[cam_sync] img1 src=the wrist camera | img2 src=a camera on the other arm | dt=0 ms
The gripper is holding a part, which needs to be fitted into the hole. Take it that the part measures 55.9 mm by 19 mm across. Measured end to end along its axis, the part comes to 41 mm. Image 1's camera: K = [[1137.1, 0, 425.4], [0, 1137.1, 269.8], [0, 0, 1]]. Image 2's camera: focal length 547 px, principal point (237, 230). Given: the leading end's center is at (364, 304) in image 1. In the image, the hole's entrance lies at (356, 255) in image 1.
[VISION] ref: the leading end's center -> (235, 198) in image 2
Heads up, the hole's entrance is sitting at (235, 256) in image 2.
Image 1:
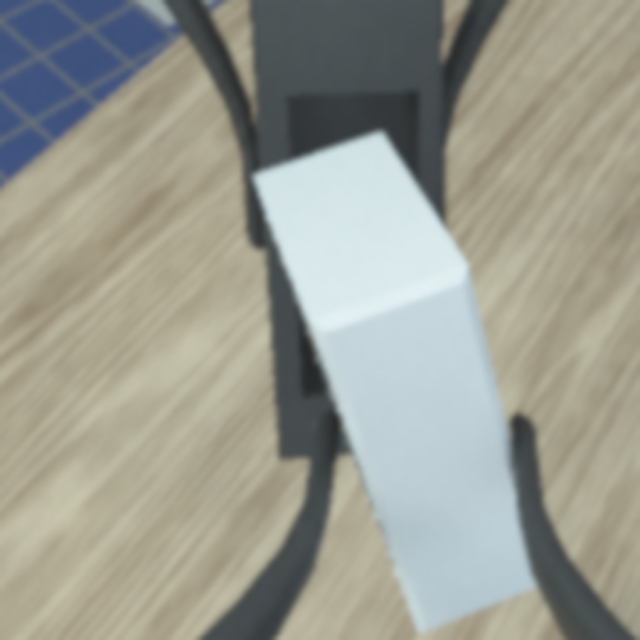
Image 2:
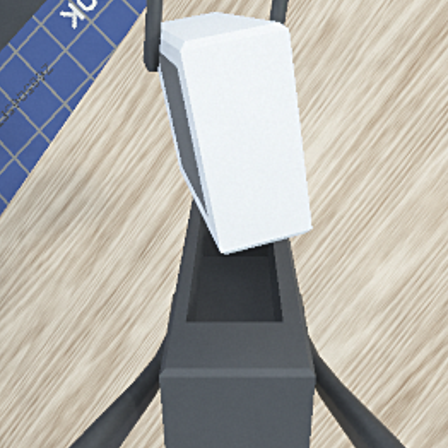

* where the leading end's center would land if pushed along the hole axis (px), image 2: (235, 256)
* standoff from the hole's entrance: 16.1 mm
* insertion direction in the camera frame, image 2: [0.00, 0.90, 0.45]
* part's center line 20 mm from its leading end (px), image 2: (220, 119)
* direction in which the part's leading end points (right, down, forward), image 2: [0.16, 0.89, 0.43]
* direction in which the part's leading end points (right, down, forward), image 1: [-0.29, -0.49, 0.82]
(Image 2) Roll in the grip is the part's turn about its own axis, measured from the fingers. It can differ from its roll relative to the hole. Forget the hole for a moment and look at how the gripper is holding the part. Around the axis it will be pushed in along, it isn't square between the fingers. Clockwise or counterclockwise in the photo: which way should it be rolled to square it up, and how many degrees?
clockwise, 14 degrees
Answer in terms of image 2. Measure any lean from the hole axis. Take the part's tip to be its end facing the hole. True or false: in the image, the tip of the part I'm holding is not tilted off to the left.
True
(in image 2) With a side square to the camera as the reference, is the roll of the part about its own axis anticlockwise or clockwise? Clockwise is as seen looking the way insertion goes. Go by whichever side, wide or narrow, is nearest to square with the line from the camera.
anticlockwise
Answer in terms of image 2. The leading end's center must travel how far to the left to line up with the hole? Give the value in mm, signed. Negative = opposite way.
0.1
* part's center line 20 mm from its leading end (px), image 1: (398, 378)
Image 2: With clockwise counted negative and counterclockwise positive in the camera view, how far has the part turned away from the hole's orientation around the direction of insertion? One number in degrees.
+14°
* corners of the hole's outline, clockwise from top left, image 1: (286, 95), (419, 91), (415, 390), (301, 397)
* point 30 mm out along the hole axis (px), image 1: (372, 356)
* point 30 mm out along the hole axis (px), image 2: (234, 143)
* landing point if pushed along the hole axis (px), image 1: (356, 254)
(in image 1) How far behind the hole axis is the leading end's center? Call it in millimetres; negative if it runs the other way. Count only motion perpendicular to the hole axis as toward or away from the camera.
-0.2
